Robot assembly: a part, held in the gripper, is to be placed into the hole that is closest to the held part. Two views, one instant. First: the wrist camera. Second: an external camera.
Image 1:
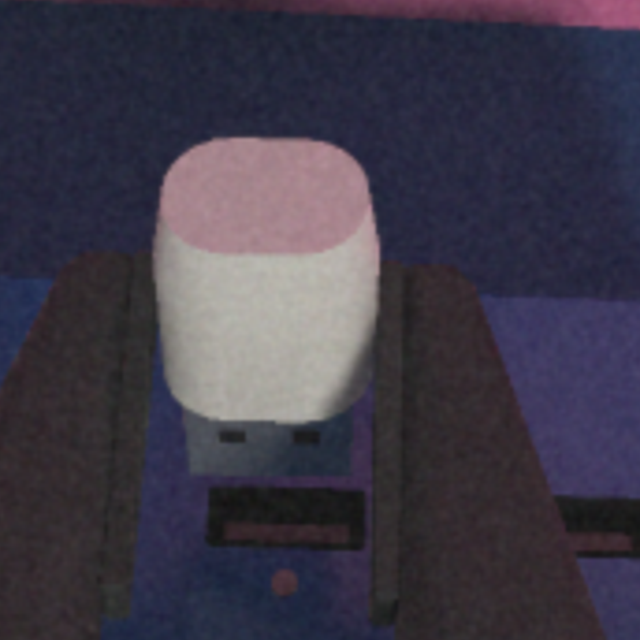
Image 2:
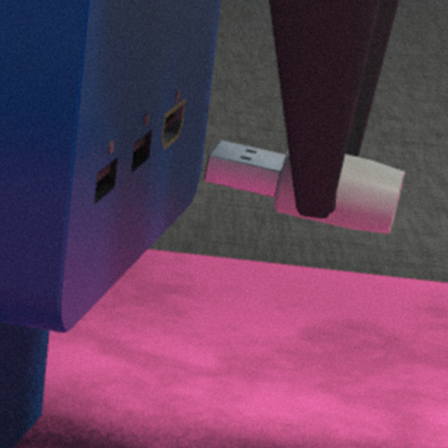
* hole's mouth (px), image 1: (287, 517)
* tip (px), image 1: (271, 450)
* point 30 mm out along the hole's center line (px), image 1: (299, 328)
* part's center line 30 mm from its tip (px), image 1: (265, 203)
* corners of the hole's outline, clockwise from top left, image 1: (209, 484), (367, 489), (366, 551), (204, 546)
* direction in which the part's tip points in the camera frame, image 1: [-0.05, 0.73, 0.68]
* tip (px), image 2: (212, 160)
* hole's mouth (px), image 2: (141, 150)
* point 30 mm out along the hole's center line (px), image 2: (321, 179)
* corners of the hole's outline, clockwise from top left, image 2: (134, 143), (152, 128), (149, 158), (130, 173)
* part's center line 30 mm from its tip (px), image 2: (391, 201)
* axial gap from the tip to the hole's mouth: 1.16 cm
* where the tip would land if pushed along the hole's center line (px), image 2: (143, 149)
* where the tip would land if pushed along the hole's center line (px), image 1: (268, 516)
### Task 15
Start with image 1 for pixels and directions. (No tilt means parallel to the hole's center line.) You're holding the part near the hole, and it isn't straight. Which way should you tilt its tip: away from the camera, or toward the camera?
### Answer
away
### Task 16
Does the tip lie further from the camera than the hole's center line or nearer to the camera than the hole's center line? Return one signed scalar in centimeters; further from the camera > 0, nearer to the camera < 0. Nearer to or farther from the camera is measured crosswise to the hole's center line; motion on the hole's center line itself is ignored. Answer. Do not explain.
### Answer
0.01
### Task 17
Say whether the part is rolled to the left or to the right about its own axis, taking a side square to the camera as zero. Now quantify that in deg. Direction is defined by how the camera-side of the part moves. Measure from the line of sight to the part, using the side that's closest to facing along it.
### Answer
left, 4 degrees
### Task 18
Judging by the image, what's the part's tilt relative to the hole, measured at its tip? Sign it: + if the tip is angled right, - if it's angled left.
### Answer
2°
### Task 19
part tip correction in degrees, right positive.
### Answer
-2
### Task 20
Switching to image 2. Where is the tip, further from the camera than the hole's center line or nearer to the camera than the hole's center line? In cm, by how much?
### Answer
further, 0.14 cm
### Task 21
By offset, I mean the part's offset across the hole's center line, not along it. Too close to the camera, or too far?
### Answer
Too far.
